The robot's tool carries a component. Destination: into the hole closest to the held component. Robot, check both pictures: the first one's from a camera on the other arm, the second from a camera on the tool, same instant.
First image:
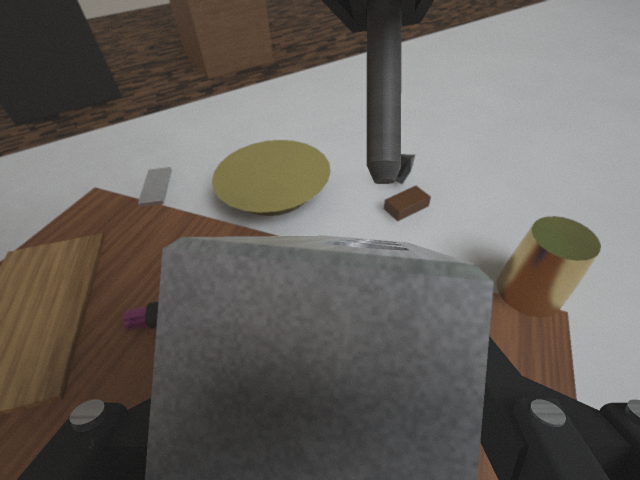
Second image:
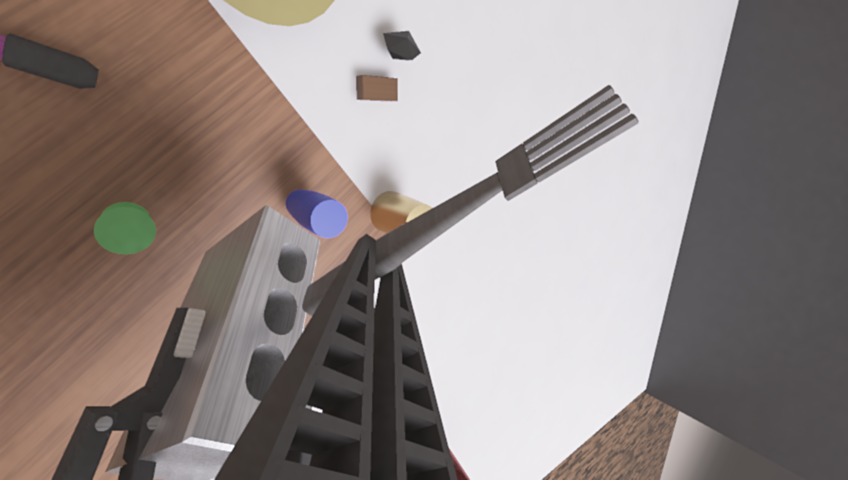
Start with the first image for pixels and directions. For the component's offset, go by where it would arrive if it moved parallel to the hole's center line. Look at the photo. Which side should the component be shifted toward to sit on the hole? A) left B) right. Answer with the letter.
A
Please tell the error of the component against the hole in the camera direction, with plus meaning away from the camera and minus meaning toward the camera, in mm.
-1.7 mm
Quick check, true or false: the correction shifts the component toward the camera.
False
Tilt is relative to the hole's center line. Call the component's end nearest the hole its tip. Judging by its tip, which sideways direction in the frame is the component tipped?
Right
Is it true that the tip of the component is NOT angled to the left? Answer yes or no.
yes
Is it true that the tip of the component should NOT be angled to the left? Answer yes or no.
no
